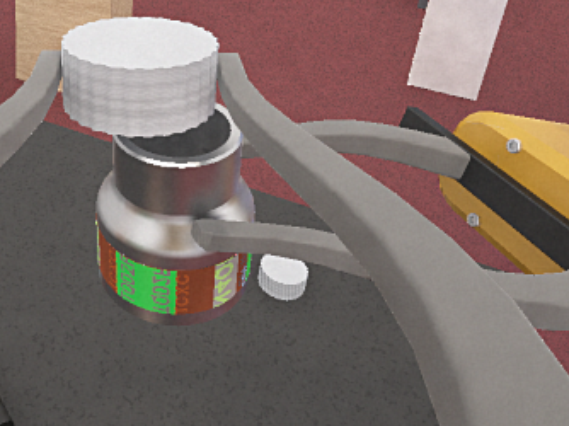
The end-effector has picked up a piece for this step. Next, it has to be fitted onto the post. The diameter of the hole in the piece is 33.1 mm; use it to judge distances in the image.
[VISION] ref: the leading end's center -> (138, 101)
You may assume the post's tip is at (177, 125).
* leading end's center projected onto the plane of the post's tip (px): (138, 119)
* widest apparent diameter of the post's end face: 125 px
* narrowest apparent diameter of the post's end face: 68 px
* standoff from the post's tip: 5.0 mm
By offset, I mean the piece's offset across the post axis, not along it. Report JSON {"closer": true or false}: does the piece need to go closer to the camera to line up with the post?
{"closer": true}
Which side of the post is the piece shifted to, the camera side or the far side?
The far side, 2.6 mm.
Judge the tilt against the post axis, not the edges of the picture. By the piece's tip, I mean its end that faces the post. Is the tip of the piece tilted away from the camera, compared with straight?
No
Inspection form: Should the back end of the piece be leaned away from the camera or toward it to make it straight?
The back end should be leaned 6° toward the camera.
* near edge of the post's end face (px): (178, 163)
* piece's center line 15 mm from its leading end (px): (139, 43)
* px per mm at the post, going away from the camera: 2.3
